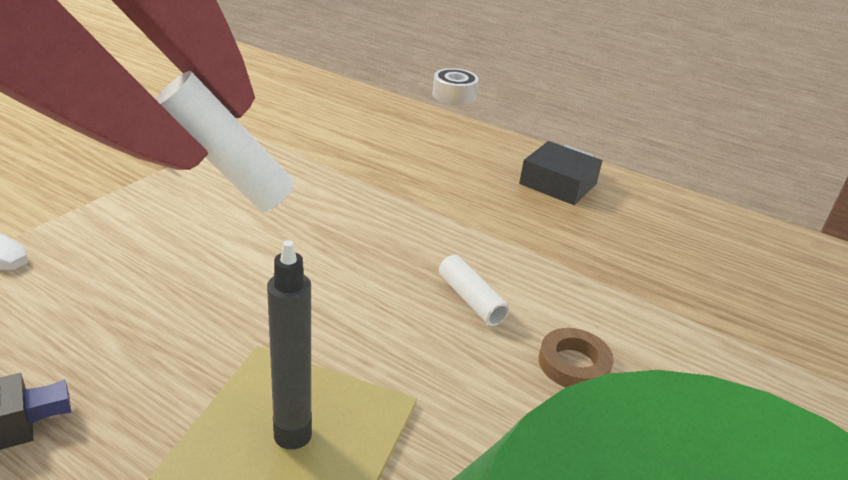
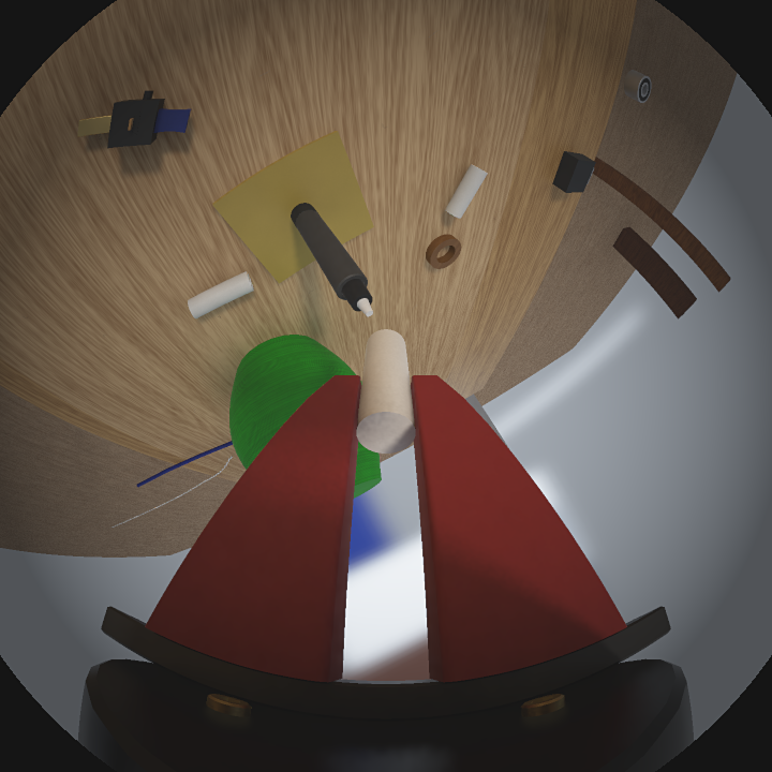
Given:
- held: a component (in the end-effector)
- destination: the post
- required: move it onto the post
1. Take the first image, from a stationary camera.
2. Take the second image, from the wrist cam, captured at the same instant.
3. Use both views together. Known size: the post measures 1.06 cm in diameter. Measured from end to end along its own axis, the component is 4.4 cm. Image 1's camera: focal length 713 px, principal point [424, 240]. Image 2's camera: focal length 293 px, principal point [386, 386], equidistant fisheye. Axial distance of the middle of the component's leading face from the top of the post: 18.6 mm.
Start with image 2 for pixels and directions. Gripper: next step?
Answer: Tilt the component's rear end 14 deg right and 37 deg to the far side, pivoting on its leading end. Move the component 2 mm right and 3 mm to the far side. Then slide it straight on.
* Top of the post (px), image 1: [288, 243]
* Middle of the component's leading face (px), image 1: [276, 195]
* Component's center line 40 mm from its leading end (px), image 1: [183, 100]
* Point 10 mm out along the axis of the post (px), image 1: [287, 217]
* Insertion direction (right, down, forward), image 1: [-0.09, 0.82, 0.57]
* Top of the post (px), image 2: [369, 313]
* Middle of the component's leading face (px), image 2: [386, 346]
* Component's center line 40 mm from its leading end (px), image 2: [386, 421]
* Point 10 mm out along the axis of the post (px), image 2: [380, 331]
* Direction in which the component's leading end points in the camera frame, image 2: [0.00, -0.58, 0.81]
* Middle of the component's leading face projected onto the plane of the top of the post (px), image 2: [364, 312]
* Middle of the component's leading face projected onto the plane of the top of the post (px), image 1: [278, 243]
